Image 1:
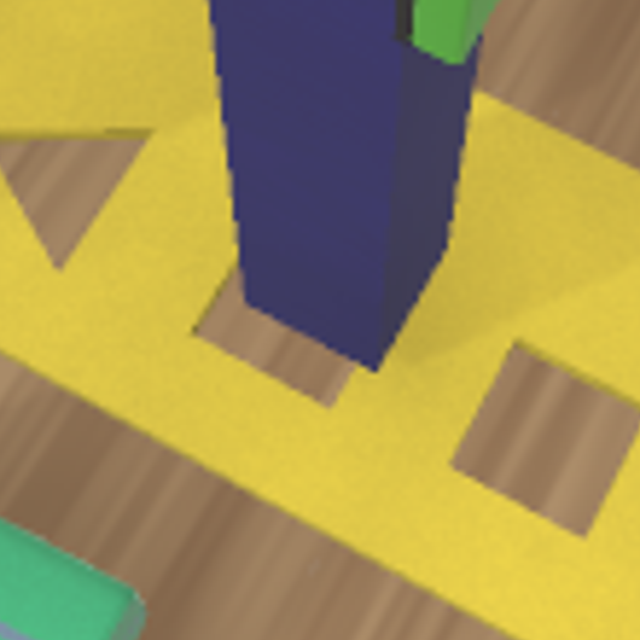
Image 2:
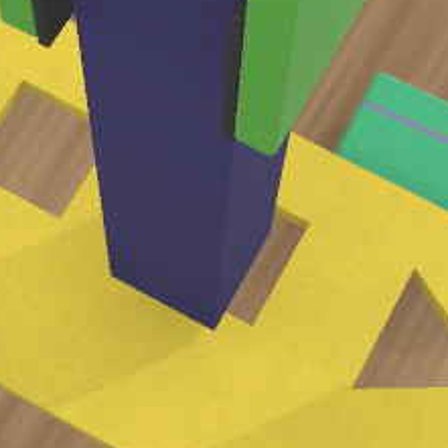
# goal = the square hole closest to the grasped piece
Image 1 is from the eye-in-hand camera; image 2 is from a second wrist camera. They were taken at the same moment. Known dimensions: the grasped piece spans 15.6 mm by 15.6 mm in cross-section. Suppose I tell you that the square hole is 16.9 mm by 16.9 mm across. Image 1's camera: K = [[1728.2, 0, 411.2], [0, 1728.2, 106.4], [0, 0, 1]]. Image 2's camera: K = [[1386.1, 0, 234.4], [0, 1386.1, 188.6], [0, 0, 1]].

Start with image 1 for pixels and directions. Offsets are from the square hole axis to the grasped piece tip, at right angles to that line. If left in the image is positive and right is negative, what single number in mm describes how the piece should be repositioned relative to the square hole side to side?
+4.9 mm
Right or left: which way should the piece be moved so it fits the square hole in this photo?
left
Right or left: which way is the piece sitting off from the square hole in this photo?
right
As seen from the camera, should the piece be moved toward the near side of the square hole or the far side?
near
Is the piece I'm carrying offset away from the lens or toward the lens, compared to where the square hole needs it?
It's offset away from the lens.
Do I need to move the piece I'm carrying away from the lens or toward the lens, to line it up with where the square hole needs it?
I need to move it toward the lens.
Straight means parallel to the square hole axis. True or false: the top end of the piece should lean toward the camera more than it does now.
True
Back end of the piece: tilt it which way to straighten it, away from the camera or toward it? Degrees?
Toward the camera, 2°
